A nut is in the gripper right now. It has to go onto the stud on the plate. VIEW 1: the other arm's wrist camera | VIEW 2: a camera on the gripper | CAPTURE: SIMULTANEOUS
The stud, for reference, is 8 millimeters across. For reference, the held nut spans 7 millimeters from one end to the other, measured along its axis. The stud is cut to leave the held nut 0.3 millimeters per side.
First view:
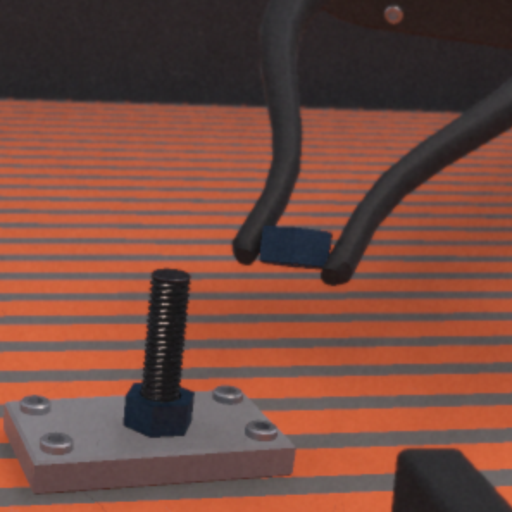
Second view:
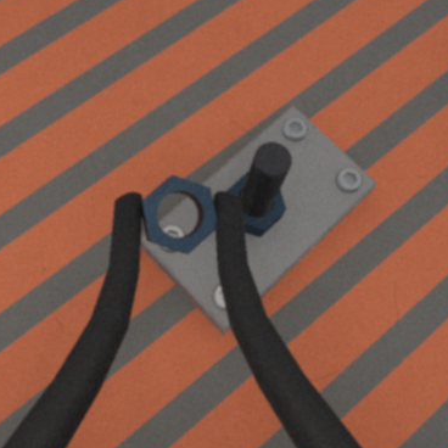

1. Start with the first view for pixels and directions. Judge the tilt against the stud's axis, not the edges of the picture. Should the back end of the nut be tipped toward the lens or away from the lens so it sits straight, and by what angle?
Toward the lens, 18°
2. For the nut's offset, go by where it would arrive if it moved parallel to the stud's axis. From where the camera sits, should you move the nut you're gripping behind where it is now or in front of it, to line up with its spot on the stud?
In front
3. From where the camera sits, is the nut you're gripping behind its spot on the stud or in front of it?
Behind
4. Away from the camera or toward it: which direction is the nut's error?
Away from the camera.
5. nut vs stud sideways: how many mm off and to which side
23 mm, right
